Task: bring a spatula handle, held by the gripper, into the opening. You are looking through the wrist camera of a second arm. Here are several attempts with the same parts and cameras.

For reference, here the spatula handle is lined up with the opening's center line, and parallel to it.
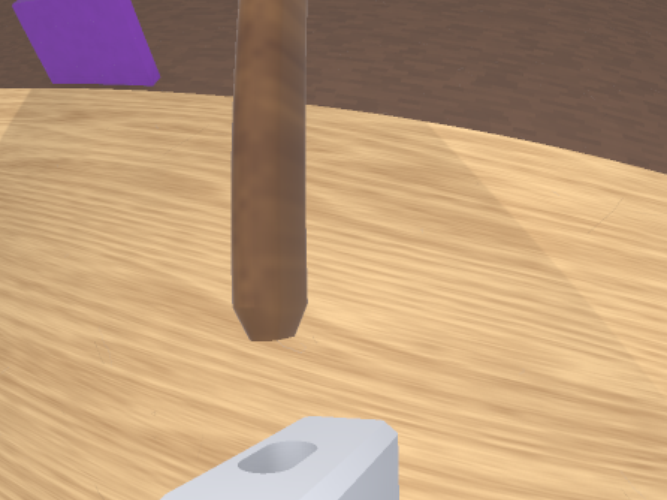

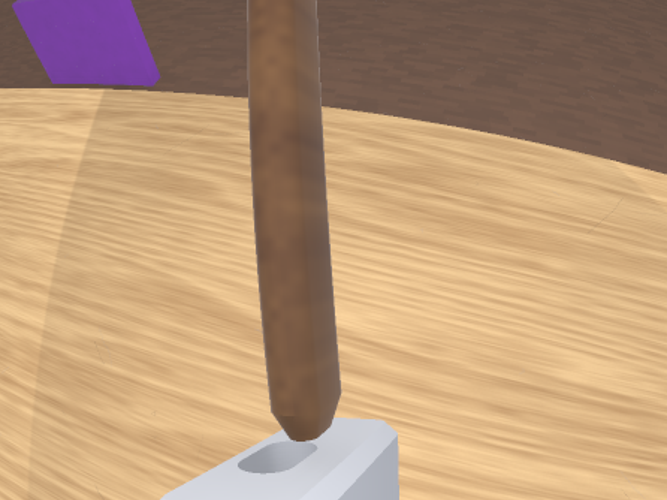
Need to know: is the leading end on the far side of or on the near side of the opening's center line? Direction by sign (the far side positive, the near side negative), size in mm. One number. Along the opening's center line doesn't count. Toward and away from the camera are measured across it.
0
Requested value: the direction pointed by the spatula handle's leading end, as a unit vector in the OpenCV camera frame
[0.07, 0.99, 0.08]
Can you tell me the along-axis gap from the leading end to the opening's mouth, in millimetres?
3

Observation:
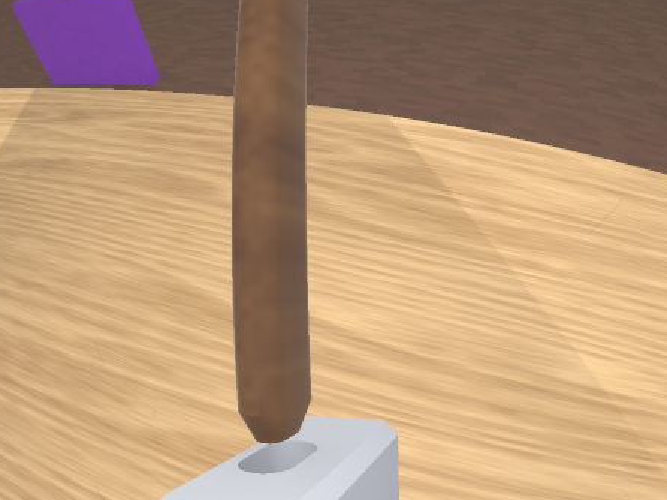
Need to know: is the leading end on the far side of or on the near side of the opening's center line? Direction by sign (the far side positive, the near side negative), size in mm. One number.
0
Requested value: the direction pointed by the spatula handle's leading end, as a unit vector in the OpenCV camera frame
[0.02, 1.00, 0.01]
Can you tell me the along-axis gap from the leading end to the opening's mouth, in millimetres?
3

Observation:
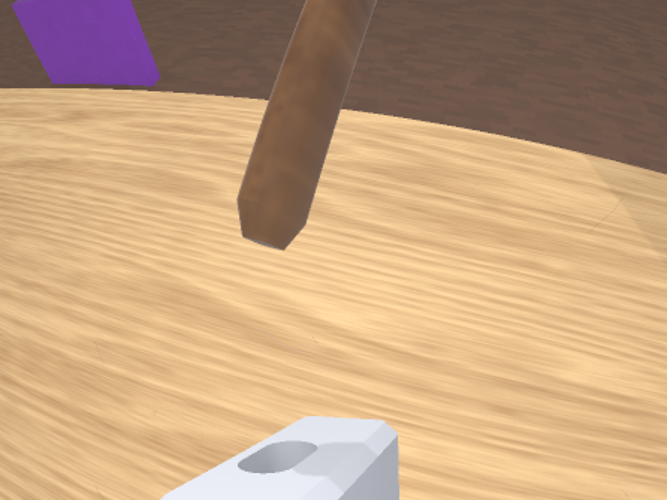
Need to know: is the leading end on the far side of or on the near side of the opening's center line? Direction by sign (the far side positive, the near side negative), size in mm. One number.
1
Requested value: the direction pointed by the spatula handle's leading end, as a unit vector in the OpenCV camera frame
[-0.26, 0.96, -0.03]
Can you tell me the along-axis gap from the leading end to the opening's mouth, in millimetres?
27

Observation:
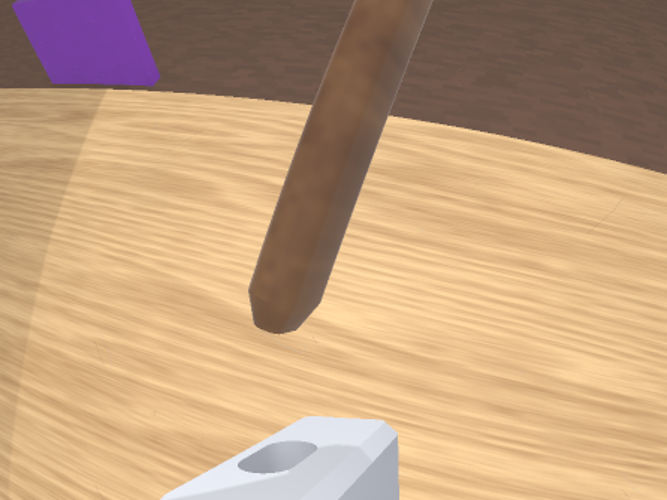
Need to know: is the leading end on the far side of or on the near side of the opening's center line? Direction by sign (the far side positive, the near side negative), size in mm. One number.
0
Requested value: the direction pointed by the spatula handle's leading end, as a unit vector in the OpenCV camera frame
[-0.34, 0.93, 0.14]
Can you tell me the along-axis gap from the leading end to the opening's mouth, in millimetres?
16

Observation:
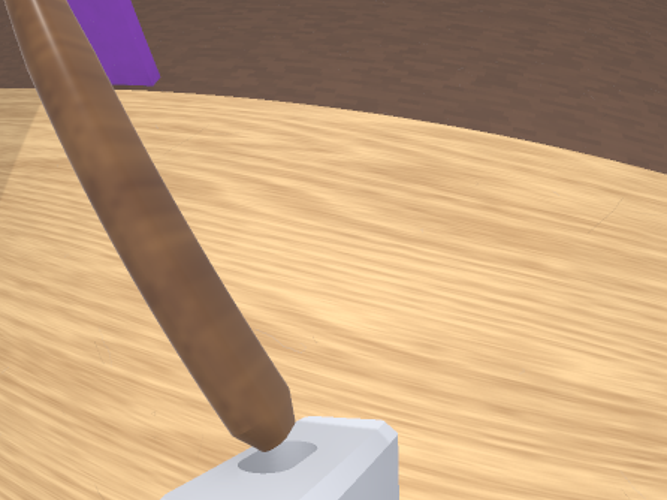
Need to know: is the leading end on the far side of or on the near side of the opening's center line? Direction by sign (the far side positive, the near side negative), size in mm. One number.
0
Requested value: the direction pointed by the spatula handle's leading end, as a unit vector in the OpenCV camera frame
[0.51, 0.85, 0.12]
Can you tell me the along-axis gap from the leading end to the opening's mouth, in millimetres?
2

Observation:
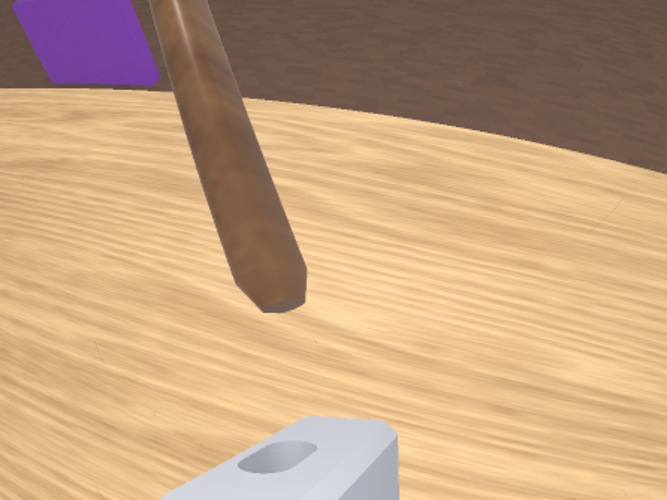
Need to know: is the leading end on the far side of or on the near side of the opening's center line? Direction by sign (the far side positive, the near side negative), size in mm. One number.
-1
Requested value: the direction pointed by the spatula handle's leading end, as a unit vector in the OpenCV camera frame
[0.39, 0.91, -0.16]
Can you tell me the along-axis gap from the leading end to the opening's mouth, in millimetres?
19
